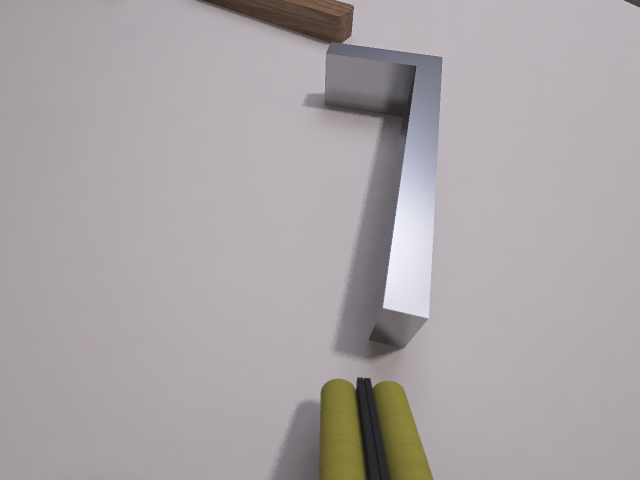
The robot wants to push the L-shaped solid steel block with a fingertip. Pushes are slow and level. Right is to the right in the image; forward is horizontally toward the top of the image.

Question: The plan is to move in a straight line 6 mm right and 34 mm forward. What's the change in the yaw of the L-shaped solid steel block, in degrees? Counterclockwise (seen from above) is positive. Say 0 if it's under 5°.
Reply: 0
